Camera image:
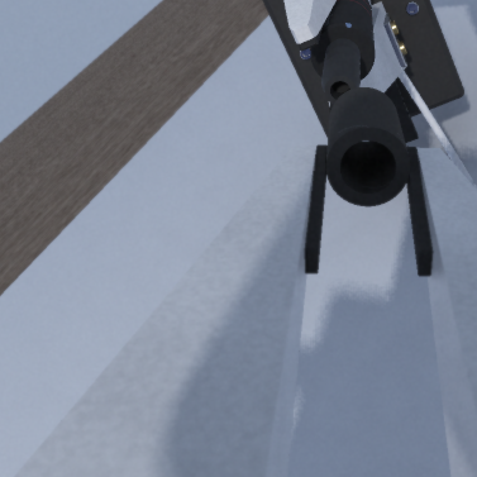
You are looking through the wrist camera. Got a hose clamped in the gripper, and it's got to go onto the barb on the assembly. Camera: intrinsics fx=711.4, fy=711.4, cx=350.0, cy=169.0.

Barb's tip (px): (340, 90)
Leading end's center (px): (363, 120)
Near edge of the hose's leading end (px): (364, 86)
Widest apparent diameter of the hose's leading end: 68 px
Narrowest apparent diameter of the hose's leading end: 66 px
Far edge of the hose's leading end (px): (362, 152)
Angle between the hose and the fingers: 8 deg
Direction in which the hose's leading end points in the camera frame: [-0.01, -0.34, 0.94]
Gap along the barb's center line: 11.4 mm
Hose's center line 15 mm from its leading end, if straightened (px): (364, 151)
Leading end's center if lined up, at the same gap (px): (338, 109)
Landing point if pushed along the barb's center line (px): (363, 100)

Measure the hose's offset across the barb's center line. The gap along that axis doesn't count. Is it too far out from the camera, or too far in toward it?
Too far out from the camera, 1.9 mm.

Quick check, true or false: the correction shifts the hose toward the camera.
True

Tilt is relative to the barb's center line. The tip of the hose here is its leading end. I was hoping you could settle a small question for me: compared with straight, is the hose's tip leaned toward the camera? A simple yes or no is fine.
No

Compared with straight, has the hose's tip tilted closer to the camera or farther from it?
Farther from the camera.

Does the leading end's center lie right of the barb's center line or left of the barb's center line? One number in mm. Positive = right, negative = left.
4.8

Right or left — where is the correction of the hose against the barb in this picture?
Left
